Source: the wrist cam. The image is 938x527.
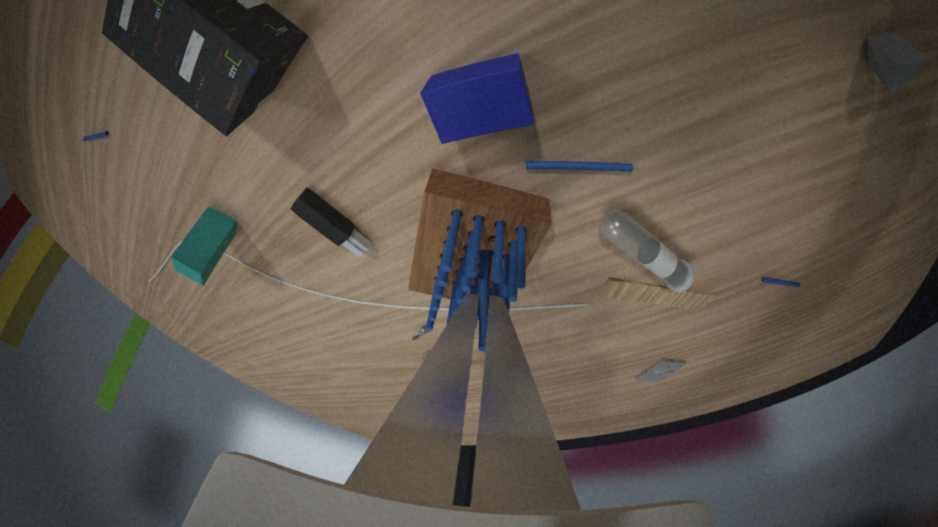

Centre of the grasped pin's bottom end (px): (483, 252)
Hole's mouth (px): (494, 239)
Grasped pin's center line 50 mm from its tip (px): (483, 342)
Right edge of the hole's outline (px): (499, 240)
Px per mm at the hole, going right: 2.0
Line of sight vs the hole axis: 45 degrees
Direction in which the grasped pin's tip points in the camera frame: [0.02, -0.75, 0.66]
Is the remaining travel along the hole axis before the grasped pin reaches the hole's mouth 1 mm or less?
No
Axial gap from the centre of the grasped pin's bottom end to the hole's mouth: 9 mm
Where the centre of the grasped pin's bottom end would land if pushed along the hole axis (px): (484, 239)
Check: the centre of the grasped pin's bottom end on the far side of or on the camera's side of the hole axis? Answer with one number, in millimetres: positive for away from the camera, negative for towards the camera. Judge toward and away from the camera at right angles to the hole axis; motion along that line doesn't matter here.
+1
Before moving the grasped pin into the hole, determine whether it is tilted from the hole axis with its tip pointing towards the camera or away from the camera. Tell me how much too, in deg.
Away, 1 degree
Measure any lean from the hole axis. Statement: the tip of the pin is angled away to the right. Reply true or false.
false
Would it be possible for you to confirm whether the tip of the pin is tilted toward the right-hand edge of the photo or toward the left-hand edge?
It is tilted toward the left-hand edge.
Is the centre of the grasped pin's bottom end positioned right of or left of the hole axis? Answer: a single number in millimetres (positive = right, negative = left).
-5
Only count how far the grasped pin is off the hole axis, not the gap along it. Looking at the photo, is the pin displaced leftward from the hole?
Yes
